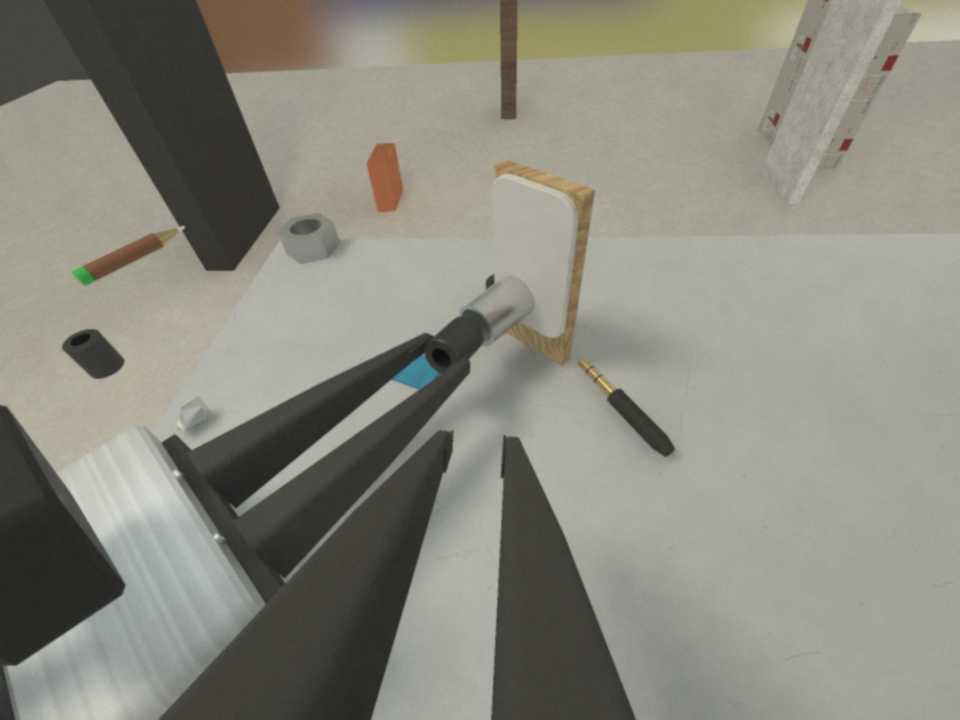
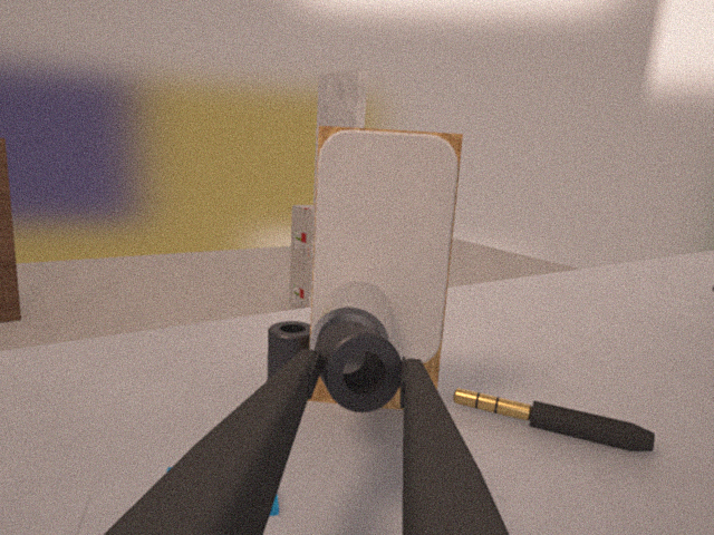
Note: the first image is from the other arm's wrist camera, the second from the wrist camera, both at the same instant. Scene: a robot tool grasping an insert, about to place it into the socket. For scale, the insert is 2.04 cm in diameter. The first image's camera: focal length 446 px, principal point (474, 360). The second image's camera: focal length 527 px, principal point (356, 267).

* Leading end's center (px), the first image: (466, 334)
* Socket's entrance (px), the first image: (476, 326)
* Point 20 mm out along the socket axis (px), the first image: (449, 346)
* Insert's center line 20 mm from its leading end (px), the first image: (446, 353)
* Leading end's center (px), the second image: (347, 354)
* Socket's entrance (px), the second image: (349, 345)
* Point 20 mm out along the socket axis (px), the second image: (342, 371)
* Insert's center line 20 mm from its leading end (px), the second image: (360, 369)
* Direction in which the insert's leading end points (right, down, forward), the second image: [-0.19, -0.02, 0.98]
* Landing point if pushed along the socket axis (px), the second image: (349, 345)
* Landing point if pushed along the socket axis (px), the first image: (476, 326)
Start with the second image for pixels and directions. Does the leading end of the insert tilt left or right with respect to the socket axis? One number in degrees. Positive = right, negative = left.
-12.7
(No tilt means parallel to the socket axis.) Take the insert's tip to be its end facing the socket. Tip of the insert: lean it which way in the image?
Right
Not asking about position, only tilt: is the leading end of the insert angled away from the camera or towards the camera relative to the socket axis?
Away
